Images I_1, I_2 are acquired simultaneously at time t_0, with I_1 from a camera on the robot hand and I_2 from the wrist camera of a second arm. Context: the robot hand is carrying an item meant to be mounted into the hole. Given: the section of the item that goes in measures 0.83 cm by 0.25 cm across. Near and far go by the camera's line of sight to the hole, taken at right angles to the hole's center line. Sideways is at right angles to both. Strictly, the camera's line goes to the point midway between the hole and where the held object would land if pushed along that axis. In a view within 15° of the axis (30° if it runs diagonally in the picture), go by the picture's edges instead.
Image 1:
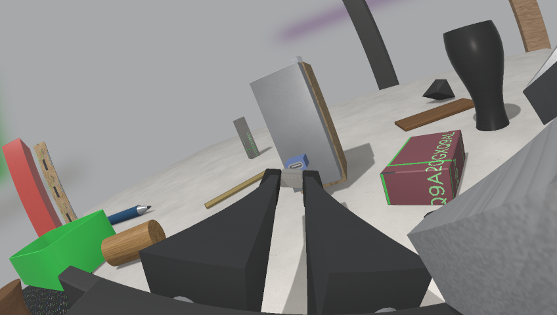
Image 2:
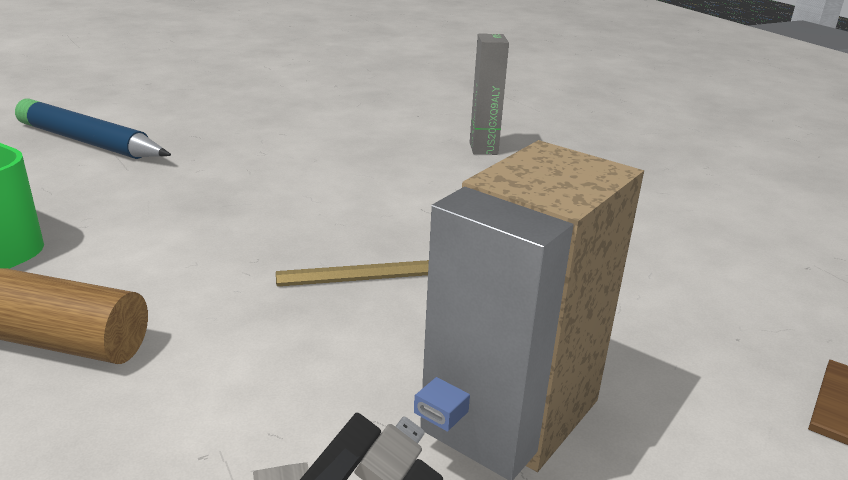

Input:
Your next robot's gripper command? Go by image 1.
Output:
Swing the item's rear end 7.3° left and 9.0° away from the camera, pivoting on its tip. Twist it 23.6° counterclockwise, as seen from its rear end. Shift the item 0.8 mm right. Then slide it straight in.
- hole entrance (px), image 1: [295, 166]
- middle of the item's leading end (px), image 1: [292, 170]
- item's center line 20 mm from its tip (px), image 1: [291, 180]
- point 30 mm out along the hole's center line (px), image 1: [285, 184]
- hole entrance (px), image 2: [431, 413]
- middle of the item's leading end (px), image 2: [413, 425]
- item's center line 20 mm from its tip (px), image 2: [381, 469]
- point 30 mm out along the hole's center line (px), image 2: [367, 470]
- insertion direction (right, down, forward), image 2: [0.60, -0.37, 0.71]
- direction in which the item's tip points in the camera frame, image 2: [0.43, -0.42, 0.80]
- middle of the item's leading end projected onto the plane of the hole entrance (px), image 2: [429, 410]
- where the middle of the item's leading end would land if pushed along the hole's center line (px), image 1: [294, 165]
